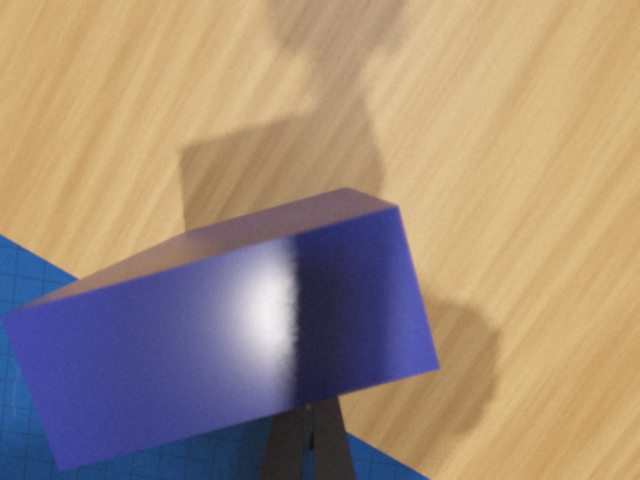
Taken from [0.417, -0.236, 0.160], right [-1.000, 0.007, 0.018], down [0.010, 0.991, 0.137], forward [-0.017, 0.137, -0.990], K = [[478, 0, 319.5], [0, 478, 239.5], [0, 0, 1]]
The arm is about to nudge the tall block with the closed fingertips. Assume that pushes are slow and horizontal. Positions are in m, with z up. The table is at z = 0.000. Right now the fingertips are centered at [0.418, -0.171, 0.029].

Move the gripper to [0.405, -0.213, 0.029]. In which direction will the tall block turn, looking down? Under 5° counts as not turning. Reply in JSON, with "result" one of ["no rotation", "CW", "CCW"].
{"result": "CCW"}

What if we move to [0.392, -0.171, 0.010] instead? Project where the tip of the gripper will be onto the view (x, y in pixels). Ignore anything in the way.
[387, 372]
